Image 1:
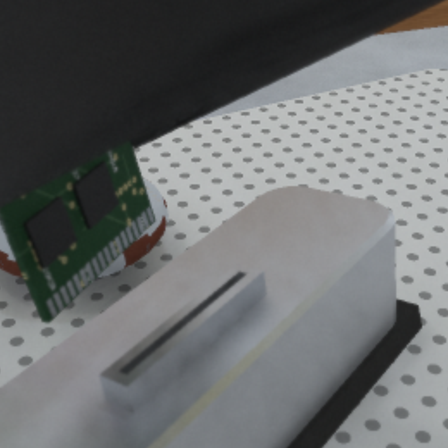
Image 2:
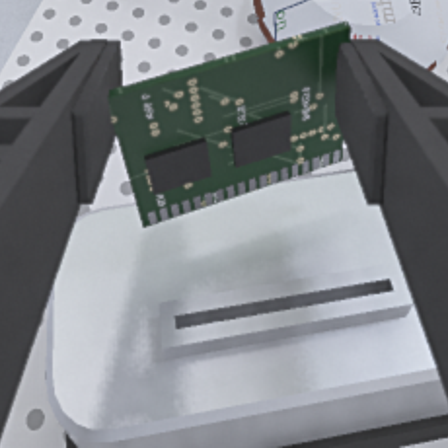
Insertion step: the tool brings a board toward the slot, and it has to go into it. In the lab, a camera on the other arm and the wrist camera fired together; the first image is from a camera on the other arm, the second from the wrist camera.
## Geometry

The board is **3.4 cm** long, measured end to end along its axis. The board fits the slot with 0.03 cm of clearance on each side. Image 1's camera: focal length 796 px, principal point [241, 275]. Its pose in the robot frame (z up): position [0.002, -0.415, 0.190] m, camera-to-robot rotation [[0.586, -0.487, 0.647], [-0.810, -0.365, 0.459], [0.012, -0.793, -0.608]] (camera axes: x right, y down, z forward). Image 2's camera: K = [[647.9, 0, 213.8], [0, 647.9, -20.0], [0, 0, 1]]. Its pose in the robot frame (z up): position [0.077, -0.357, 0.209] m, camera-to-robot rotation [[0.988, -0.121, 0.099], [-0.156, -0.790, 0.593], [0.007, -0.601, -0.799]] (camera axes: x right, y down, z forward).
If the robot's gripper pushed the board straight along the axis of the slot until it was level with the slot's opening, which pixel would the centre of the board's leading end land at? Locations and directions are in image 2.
[243, 216]
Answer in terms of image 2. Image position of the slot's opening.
[285, 303]
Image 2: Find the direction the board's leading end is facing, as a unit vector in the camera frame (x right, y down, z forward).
[0.08, 0.77, 0.63]
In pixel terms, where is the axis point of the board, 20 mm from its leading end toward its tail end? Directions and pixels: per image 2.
[237, 118]
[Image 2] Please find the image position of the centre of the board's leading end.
[244, 190]
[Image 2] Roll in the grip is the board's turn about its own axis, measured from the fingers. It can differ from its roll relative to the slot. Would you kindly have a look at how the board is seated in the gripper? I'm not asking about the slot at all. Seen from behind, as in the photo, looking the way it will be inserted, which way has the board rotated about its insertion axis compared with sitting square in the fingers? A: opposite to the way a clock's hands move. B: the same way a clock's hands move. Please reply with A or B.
A
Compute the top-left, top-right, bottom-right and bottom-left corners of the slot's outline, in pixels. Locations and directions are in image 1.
[118, 371], [239, 271], [247, 273], [126, 374]
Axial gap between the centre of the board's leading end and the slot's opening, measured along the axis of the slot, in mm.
9.7 mm
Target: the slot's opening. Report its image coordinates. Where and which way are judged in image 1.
[187, 318]
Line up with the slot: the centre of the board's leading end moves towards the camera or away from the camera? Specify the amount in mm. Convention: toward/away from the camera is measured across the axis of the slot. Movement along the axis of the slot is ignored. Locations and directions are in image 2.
14.5 mm towards
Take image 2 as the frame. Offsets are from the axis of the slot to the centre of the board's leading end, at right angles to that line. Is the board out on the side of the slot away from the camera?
Yes
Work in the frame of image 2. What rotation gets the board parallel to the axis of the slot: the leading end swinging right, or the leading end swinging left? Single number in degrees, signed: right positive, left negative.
-4
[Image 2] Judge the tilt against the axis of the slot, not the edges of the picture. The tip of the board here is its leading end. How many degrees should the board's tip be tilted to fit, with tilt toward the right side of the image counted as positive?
-4°
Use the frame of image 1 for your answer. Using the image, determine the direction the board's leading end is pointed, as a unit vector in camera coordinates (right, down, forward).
[0.22, 0.83, 0.51]
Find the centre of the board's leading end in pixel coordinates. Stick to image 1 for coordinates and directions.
[104, 268]
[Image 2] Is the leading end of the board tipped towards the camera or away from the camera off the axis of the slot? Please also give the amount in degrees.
4° towards
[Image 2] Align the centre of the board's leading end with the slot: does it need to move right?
Yes
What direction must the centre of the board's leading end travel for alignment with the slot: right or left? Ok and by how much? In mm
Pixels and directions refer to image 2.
8.7 mm right
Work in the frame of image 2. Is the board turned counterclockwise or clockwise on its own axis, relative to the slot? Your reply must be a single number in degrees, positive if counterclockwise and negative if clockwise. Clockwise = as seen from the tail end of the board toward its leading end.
+9
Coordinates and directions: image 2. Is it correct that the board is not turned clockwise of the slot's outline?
Yes
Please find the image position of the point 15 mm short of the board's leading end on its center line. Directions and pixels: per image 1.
[79, 201]
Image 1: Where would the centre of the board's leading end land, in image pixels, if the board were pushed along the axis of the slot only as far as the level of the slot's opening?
[113, 308]
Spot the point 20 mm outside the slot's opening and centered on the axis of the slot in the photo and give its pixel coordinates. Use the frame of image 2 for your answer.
[293, 253]
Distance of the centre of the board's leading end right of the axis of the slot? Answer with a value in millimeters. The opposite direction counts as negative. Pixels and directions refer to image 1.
-14.0
